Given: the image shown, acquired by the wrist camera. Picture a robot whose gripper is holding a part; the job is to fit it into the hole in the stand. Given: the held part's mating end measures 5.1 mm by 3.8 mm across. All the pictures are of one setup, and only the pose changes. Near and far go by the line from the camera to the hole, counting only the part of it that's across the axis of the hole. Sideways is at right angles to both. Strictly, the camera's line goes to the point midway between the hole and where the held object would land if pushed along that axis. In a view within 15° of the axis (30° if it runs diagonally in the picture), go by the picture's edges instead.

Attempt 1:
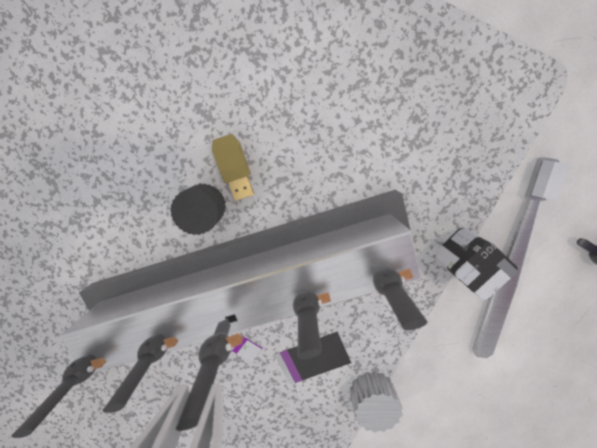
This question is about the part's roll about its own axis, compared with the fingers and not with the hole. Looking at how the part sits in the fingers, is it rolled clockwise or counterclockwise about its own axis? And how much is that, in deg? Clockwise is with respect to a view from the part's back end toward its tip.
Counterclockwise, 24°

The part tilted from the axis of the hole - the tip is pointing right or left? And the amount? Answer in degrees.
Left, 1°

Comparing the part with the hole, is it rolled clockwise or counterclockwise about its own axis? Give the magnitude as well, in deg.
Counterclockwise, 7°

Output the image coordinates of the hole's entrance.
(231,318)

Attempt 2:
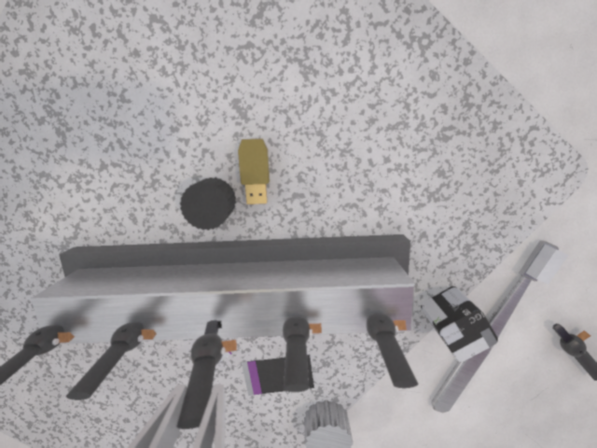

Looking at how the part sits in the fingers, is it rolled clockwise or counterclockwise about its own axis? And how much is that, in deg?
Counterclockwise, 4°

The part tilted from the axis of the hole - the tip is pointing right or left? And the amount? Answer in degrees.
Left, 7°

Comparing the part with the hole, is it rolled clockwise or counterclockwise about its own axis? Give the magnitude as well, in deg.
Counterclockwise, 2°

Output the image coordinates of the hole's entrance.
(216,324)
